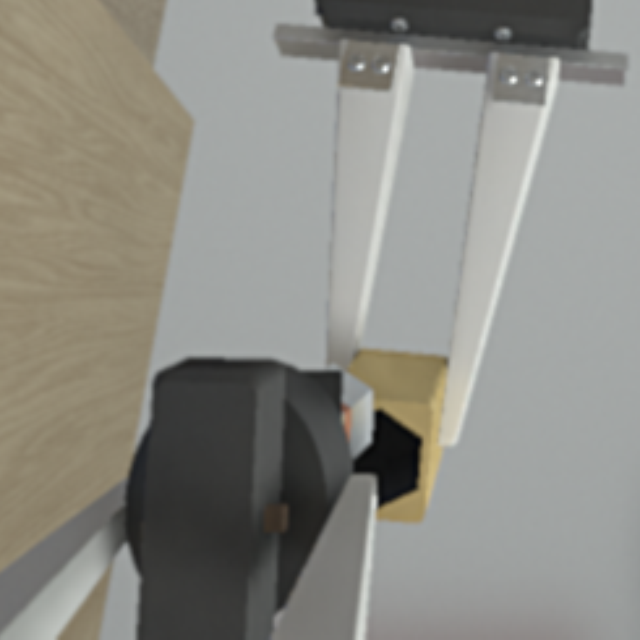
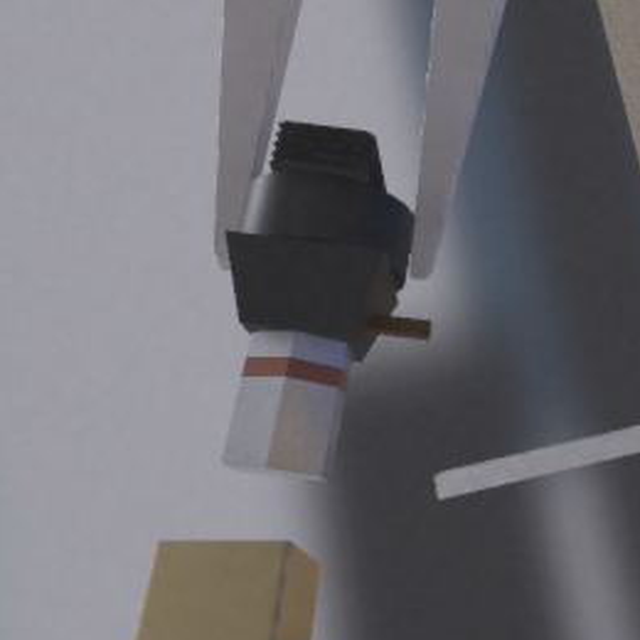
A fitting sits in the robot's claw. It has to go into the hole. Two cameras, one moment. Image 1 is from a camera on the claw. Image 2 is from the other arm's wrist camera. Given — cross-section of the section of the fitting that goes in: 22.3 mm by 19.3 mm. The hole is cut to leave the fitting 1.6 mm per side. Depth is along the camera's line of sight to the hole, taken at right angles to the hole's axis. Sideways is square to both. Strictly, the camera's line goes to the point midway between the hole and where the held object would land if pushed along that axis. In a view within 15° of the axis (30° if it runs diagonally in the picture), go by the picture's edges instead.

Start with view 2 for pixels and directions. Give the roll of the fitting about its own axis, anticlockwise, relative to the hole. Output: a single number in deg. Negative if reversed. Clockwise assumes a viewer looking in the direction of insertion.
6

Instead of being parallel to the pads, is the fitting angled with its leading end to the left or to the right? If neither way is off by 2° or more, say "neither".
Left

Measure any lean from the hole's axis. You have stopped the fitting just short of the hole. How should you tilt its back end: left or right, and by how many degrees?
Left, 3°

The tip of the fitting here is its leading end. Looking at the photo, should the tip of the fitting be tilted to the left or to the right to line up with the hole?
To the right.

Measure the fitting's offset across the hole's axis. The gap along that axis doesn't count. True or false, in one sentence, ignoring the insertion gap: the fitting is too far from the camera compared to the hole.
False, it is not too far from the camera.

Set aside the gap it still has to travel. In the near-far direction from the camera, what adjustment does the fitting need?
Move it farther from the camera.

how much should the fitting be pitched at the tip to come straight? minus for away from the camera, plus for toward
+10°

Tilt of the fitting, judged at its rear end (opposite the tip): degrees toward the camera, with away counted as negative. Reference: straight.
10°
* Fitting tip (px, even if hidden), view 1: x=333, y=412
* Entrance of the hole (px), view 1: x=376, y=459
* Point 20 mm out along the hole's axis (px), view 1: x=357, y=504
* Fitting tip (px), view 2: x=276, y=473
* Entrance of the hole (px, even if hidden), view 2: x=243, y=554
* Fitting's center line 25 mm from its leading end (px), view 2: x=303, y=348
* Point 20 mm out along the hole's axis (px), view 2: x=260, y=455
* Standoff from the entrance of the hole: 12.0 mm
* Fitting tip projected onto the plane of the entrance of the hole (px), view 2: x=266, y=538
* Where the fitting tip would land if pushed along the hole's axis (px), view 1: x=345, y=390

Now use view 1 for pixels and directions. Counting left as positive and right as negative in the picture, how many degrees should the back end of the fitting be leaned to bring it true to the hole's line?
-8°
